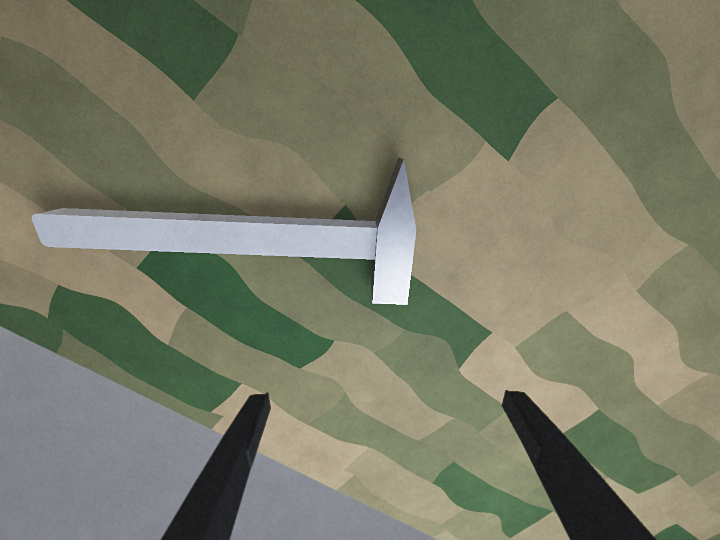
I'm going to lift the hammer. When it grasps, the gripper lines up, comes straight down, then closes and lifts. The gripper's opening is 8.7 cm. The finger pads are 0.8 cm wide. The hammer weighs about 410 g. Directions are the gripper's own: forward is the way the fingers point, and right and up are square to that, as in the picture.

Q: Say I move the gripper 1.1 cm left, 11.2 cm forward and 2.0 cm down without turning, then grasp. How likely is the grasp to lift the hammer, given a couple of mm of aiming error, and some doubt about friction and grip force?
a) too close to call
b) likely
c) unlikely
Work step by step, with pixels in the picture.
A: Open fingertips: (298, 300) and (415, 299)
Their height above the table: 1.3 cm
Way in: clear.
The fingers overlap it by 1.2 cm from their tips.
They meet a corner or a slope.
That's too steep for friction to hold.
Answer: c

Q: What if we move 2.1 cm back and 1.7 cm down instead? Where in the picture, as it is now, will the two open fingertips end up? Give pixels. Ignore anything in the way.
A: (259, 489) and (522, 485)

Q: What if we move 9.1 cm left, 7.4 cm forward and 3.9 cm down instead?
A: (168, 356) and (302, 354)

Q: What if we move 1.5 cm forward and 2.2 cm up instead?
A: (273, 326) and (496, 324)

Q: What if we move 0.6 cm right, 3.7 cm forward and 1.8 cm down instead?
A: (305, 367) and (474, 366)

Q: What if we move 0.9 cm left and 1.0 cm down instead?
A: (250, 419) and (475, 417)

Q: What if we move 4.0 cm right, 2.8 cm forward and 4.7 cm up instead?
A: (375, 254) and (593, 252)

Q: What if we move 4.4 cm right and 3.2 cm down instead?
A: (385, 457) and (593, 454)

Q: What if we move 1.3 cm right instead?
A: (305, 399) and (537, 397)
